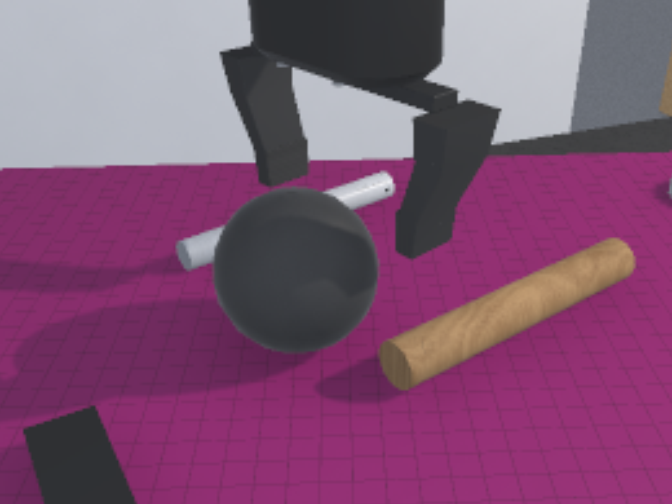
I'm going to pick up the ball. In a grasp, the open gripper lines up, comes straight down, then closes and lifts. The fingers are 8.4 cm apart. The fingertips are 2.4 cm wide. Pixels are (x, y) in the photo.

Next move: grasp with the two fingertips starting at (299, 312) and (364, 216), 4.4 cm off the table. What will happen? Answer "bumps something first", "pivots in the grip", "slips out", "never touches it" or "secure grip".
secure grip
